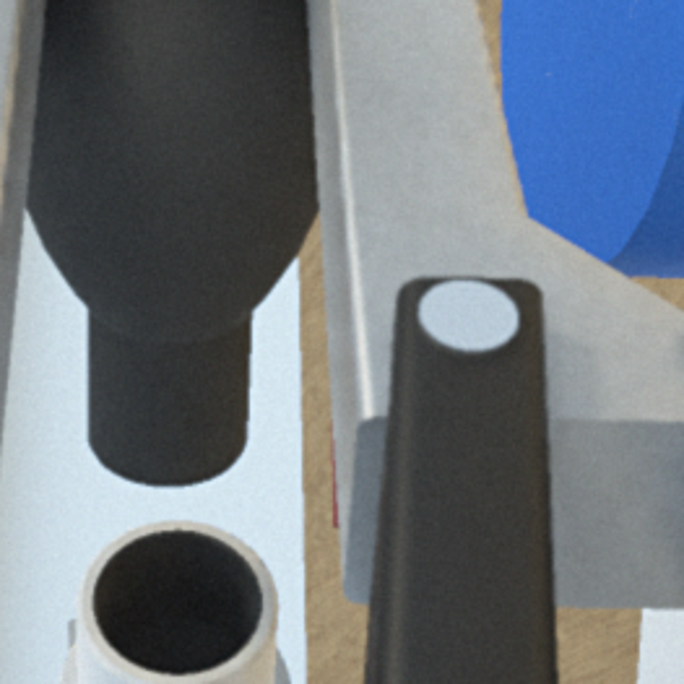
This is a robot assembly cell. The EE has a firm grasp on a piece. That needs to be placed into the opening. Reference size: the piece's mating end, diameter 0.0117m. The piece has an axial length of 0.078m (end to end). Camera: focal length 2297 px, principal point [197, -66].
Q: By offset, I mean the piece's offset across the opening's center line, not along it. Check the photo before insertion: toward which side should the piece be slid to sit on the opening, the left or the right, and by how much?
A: The right, 1.0 mm
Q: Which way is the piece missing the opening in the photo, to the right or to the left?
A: It's missing it to the left.
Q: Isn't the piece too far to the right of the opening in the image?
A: No
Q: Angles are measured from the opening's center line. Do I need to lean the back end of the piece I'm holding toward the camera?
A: Yes.
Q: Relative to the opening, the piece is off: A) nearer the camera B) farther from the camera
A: B
